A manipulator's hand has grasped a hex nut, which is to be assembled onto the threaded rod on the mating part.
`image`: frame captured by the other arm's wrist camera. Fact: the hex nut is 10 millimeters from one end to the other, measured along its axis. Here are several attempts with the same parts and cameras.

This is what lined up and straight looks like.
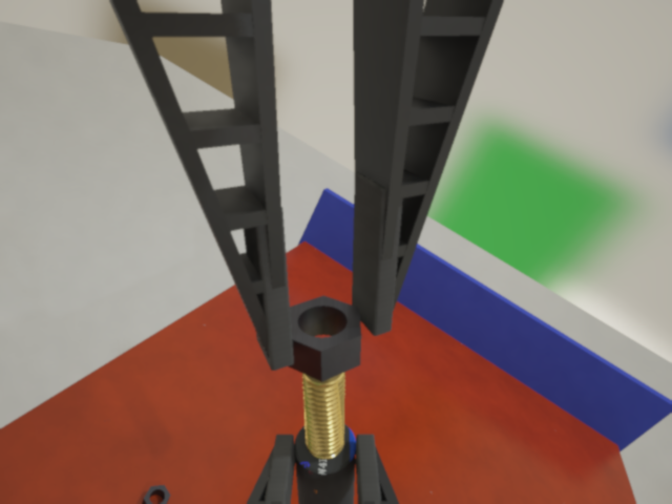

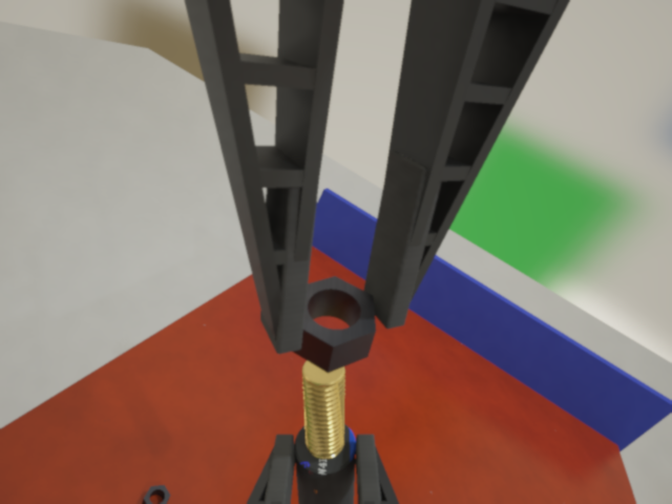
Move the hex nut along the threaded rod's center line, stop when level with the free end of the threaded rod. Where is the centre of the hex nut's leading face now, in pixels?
(329, 376)
